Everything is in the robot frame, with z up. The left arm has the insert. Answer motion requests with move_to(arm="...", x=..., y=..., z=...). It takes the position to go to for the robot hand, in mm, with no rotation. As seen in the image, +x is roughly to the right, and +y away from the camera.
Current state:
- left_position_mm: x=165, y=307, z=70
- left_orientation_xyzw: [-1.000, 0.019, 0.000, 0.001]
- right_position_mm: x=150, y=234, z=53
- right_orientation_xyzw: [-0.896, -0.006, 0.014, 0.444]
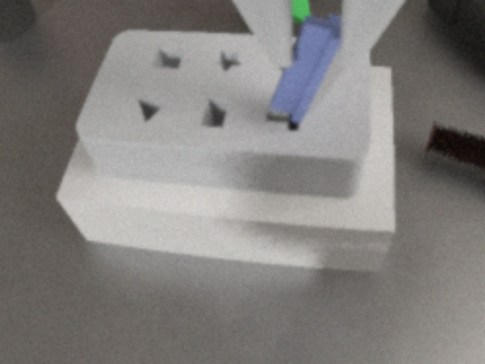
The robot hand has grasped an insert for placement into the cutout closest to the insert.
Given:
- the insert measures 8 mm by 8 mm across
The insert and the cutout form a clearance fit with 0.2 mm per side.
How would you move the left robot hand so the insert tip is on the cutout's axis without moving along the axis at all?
move_to(arm="left", x=164, y=307, z=70)
